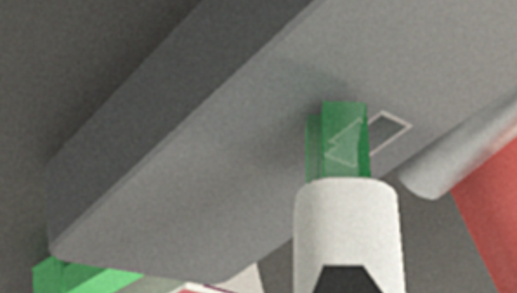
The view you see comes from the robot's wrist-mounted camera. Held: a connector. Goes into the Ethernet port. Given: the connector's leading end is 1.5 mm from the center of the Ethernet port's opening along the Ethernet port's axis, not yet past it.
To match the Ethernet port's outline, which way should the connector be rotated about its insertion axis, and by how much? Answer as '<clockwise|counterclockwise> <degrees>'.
clockwise 43
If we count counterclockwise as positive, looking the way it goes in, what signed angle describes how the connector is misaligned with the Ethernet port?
43°
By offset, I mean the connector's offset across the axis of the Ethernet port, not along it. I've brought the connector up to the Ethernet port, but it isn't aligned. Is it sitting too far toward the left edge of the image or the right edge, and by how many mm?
The left edge, 3.2 mm
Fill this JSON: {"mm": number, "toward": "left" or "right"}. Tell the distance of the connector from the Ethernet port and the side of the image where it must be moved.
{"mm": 3.2, "toward": "right"}
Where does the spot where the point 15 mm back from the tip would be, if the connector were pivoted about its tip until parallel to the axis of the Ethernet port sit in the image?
(368, 202)
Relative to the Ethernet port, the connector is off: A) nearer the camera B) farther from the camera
A
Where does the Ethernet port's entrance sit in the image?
(367, 140)
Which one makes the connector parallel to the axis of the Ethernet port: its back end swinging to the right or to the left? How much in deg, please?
13 degrees right
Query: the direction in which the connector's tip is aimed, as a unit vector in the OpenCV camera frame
[0.03, -0.84, 0.54]
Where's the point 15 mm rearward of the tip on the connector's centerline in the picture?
(343, 203)
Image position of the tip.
(340, 123)
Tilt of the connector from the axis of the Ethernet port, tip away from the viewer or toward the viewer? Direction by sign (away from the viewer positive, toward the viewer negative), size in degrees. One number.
+5
